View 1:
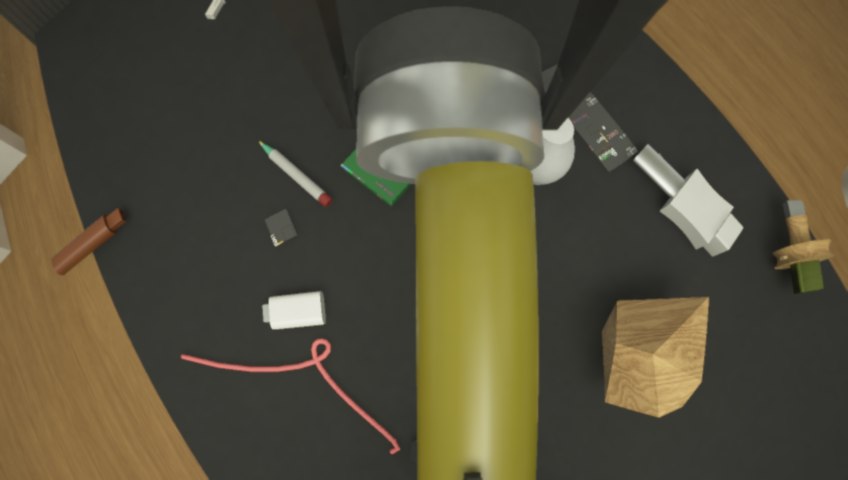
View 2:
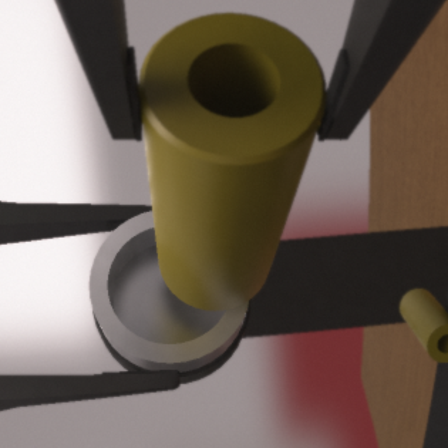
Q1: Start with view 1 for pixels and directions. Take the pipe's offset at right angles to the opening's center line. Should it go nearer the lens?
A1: Yes
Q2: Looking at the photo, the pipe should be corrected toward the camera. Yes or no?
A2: Yes
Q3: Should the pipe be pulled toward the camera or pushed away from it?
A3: pulled
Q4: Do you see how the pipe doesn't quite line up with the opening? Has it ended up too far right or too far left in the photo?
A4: It's ended up too far right.
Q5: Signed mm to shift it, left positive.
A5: 7.0 mm
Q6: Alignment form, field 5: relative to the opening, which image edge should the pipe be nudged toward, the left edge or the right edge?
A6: Left edge
